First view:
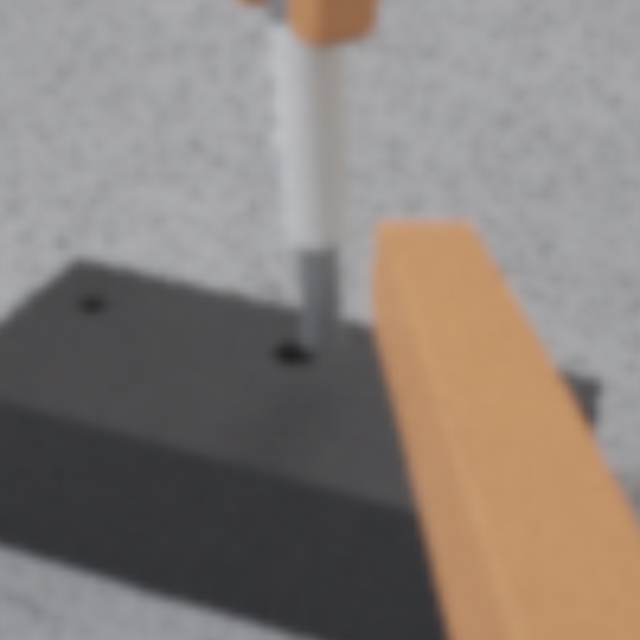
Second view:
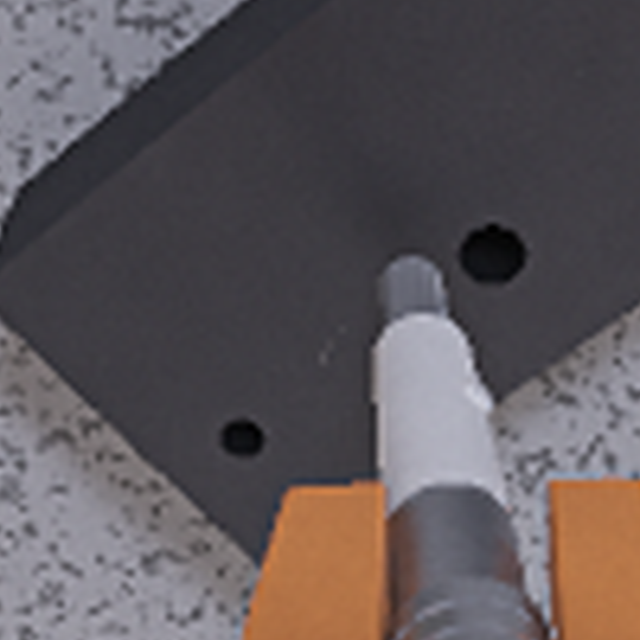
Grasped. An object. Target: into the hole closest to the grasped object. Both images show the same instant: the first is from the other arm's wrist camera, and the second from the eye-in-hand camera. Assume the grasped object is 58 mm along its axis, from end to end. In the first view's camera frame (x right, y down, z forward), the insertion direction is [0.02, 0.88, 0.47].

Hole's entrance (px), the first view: (294, 354)
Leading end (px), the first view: (322, 342)
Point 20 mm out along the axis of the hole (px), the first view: (300, 186)
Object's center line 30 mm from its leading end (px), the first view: (309, 72)
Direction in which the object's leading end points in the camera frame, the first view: [0.10, 0.90, 0.43]
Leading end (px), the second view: (410, 284)
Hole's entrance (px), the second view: (492, 255)
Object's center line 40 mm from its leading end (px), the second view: (455, 578)
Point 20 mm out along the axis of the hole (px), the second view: (500, 389)
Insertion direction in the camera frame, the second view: [-0.03, -0.57, 0.82]
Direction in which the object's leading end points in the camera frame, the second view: [-0.11, -0.53, 0.84]
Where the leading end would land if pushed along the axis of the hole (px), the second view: (411, 257)
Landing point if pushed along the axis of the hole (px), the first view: (320, 379)

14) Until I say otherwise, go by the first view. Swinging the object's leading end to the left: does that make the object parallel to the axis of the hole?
Yes

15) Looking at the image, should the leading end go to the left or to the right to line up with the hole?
Left

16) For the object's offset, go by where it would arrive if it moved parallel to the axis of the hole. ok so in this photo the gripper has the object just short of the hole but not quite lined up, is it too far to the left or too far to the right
too far to the right

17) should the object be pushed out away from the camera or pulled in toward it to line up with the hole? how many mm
pushed out away from the camera, 5.2 mm

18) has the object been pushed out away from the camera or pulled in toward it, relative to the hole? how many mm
pulled in toward the camera, 5.2 mm

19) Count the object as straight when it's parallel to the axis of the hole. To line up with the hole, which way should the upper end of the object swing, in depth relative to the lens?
Toward the lens
